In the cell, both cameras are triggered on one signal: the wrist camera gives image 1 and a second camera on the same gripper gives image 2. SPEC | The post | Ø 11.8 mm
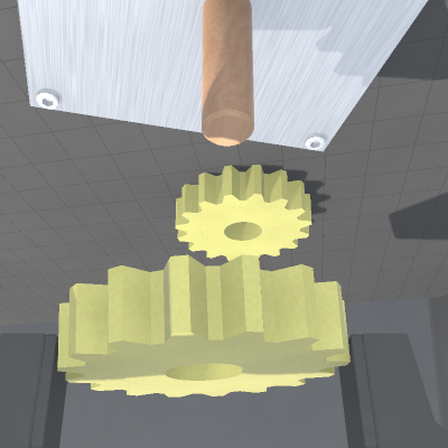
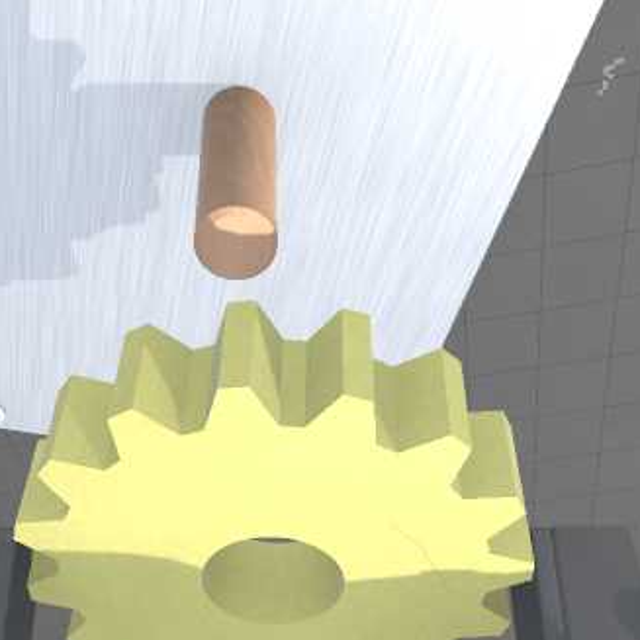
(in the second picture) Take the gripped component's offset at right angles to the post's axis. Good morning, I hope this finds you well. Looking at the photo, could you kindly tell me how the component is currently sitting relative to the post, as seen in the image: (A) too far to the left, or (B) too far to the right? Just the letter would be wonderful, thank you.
B
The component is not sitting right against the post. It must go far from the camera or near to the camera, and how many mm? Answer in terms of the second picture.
Near to the camera, by 2.6 mm.
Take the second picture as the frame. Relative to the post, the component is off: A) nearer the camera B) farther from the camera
B
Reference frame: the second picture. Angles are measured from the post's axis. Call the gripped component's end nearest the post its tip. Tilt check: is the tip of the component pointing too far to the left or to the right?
right
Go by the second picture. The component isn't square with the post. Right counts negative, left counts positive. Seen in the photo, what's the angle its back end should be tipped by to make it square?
-3°
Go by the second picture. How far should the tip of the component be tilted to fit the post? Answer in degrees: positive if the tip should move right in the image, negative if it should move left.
-3°
